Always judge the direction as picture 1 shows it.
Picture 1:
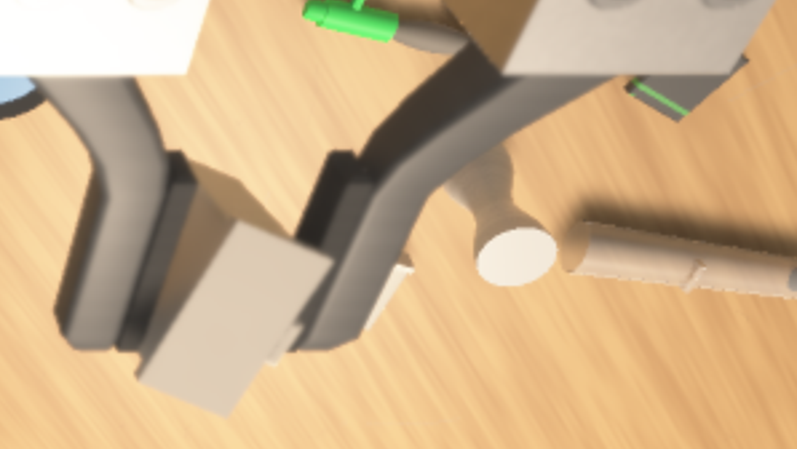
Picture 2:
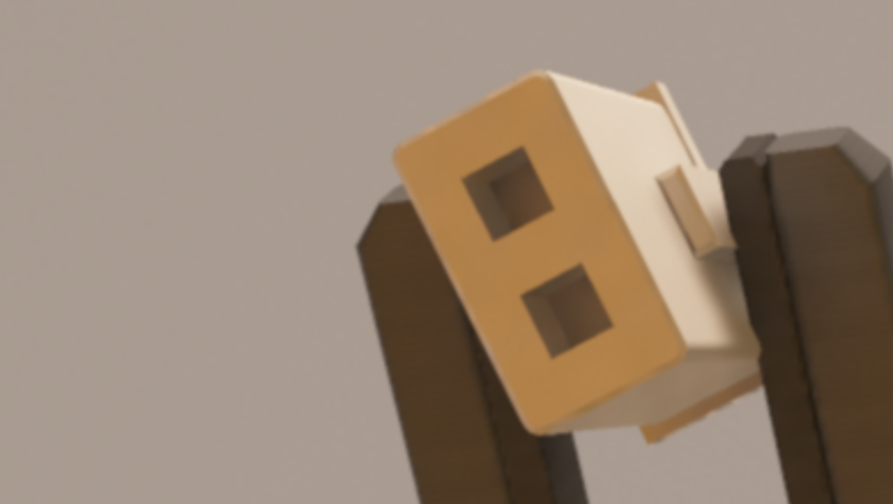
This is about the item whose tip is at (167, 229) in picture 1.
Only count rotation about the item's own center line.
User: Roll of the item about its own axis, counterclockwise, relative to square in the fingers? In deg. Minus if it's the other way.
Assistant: -21
